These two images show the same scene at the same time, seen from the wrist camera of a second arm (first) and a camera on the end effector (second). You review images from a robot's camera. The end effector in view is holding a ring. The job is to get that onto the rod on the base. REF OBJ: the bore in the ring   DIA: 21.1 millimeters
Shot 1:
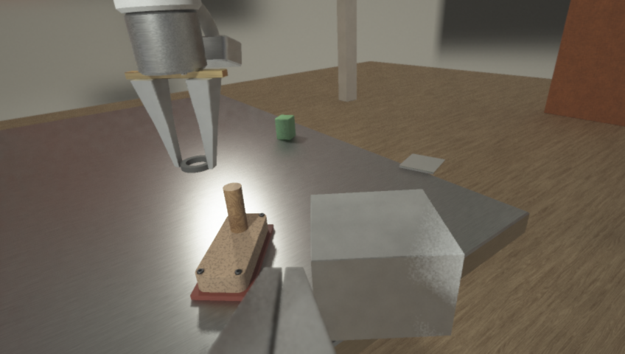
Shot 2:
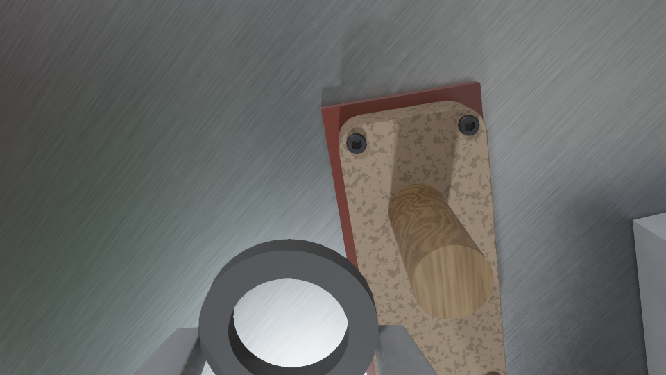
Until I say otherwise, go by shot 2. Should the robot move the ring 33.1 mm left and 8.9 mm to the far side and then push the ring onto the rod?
No. That move goes the wrong way. Move the ring 33.1 mm right and 8.9 mm to the far side. Then push it straight on.
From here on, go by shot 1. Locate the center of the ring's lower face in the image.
(198, 166)
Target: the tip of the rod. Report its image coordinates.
(232, 186)
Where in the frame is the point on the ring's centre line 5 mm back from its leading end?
(197, 161)
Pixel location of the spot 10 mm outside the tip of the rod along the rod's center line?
(230, 177)
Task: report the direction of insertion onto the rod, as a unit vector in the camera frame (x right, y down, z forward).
[0.05, 0.90, 0.43]
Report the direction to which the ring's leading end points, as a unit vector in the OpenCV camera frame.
[0.05, 0.90, 0.43]
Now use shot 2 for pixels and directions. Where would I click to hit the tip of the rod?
(452, 282)
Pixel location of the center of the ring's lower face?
(290, 317)
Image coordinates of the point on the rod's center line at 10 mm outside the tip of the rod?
(464, 305)
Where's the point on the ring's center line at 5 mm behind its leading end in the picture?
(288, 332)
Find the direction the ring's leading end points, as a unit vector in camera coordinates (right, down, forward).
[-0.01, -0.29, 0.96]
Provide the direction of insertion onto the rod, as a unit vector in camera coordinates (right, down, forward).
[-0.01, -0.29, 0.96]
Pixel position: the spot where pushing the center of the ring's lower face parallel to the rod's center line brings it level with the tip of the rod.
(296, 273)
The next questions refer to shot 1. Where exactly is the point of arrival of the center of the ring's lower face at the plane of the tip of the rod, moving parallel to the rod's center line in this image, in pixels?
(201, 183)
